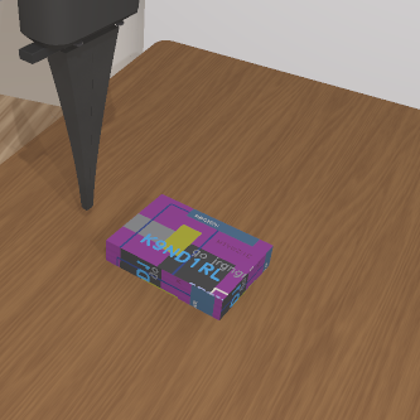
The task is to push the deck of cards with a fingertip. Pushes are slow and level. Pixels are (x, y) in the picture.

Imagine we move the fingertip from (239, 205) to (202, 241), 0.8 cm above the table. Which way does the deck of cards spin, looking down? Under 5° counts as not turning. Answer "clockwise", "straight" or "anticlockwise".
straight
